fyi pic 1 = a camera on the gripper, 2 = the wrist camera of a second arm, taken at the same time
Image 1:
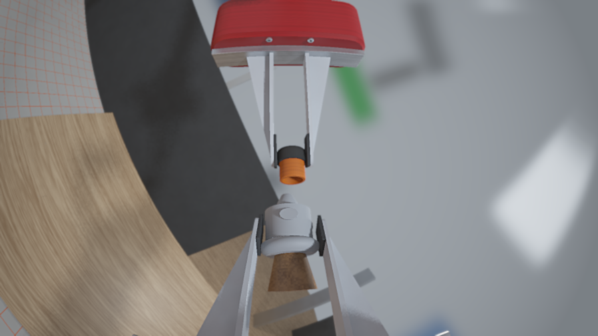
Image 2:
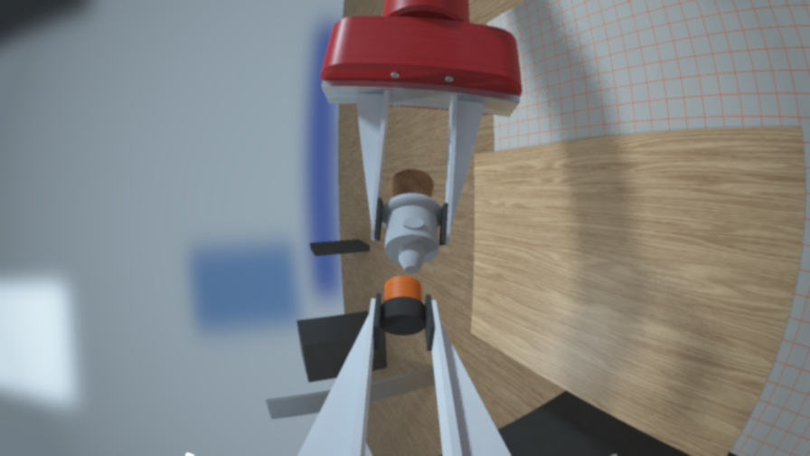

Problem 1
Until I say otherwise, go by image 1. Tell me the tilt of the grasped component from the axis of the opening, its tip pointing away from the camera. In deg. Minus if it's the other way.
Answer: 7.8
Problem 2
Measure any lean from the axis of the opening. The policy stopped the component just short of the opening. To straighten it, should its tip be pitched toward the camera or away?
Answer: Its tip should be pitched toward the camera.
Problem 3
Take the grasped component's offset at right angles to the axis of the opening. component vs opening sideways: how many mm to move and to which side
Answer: 4.9 mm, right
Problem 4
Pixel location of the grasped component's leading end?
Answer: (286, 195)
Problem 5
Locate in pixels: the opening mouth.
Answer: (292, 180)
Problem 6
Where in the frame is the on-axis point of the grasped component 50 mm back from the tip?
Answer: (290, 265)
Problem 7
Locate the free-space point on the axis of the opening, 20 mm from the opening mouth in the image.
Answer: (294, 206)
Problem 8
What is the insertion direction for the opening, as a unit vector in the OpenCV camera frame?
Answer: [-0.06, -0.91, 0.41]
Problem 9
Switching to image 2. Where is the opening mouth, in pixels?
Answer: (403, 286)
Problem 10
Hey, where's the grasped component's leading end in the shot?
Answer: (411, 269)
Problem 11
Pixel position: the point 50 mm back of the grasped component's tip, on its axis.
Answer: (411, 204)
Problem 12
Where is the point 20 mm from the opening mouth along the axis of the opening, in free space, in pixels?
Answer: (403, 257)
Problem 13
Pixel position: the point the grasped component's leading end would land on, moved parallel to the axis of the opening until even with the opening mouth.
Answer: (412, 286)
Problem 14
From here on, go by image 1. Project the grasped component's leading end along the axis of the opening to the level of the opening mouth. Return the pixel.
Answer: (286, 180)
